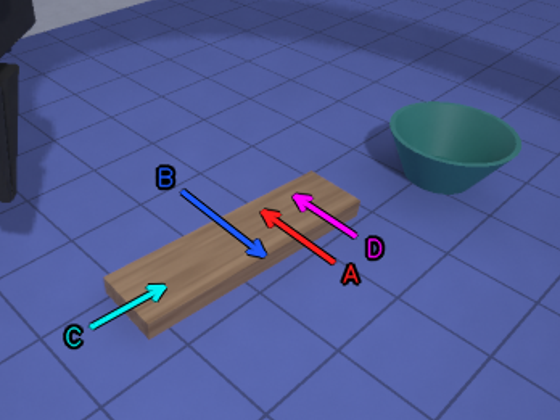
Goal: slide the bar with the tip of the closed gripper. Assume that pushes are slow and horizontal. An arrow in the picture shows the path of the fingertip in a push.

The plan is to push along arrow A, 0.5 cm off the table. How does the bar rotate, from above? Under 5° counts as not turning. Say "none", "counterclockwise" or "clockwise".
counterclockwise
